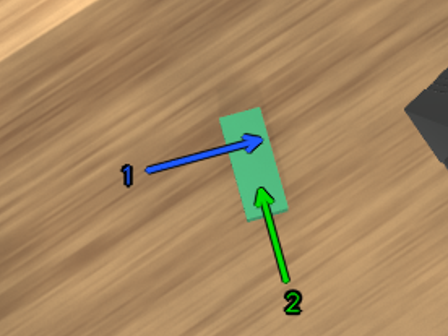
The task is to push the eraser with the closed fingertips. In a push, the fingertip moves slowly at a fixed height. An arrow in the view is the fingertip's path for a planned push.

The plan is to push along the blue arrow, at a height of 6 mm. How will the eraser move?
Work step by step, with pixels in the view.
The push goes from (148, 170) to (259, 140).
In the view, it goes mostly right.
The center of mass is at (253, 165).
The push's line passes above the center of mass.
Pushing right, above the center of mass, turns it clockwise.
Answer: It slides, and turns clockwise by about 55° (seen from above).
